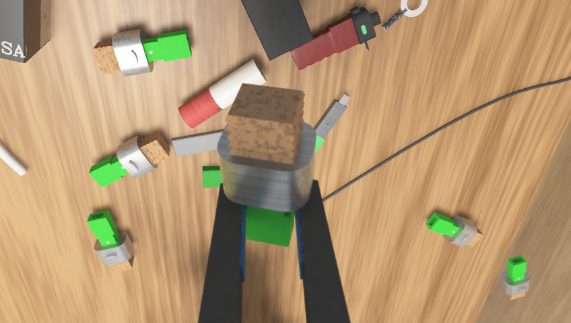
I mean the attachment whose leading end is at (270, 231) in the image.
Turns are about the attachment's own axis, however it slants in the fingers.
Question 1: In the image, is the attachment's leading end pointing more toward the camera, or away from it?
away
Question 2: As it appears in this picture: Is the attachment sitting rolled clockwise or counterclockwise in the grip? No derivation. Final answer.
clockwise
